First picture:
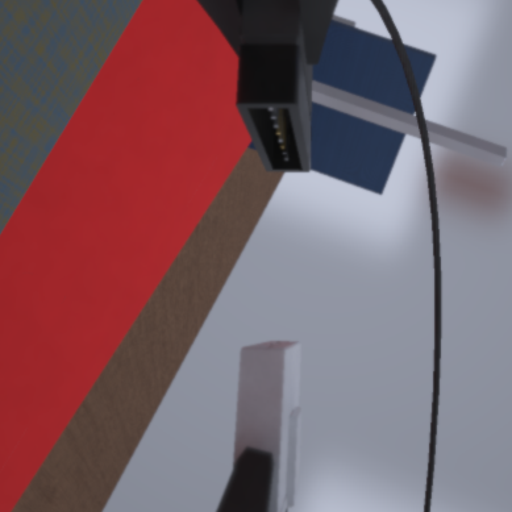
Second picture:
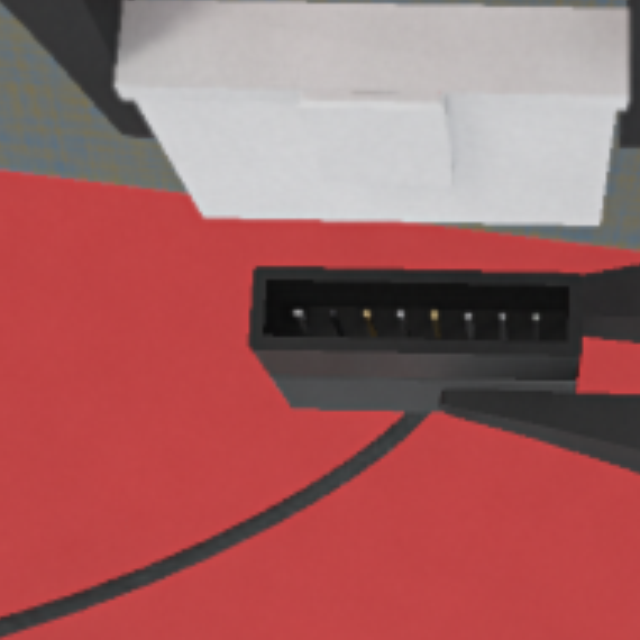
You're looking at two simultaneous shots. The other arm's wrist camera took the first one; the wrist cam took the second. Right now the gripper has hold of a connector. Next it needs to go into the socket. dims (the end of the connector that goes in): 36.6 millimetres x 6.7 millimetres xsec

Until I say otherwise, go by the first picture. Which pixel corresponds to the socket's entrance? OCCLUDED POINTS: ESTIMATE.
(279, 144)

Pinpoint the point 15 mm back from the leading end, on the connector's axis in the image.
(272, 431)

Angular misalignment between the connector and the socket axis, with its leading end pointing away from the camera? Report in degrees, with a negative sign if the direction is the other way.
0

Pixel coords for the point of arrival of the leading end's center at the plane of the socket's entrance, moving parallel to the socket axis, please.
(283, 141)

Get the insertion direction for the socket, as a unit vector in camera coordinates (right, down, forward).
[0.01, -0.97, 0.24]

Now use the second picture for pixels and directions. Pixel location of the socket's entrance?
(416, 310)

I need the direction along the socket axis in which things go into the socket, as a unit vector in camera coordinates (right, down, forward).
[0.01, 0.21, 0.98]

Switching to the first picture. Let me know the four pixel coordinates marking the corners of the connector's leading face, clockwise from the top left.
(240, 347), (270, 340), (301, 341), (284, 348)

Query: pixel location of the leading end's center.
(276, 343)

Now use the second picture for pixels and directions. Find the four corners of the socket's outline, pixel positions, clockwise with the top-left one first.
(266, 279), (568, 285), (567, 342), (262, 335)

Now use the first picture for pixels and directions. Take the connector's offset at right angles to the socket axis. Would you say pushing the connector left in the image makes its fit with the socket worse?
No

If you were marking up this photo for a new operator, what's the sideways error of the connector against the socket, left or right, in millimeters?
Right, 1 mm

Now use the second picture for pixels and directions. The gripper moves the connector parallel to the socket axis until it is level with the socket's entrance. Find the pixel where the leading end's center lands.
(431, 319)

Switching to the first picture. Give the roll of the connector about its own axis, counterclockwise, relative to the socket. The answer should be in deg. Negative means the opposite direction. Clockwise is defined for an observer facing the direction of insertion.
0

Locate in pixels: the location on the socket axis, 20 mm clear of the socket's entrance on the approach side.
(275, 240)

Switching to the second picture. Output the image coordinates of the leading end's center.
(403, 189)

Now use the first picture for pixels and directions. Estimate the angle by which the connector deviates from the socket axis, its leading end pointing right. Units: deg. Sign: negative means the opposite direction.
1

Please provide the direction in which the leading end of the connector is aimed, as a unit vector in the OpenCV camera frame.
[0.03, -0.97, 0.24]

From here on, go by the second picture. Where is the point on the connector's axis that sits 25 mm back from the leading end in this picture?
(374, 50)
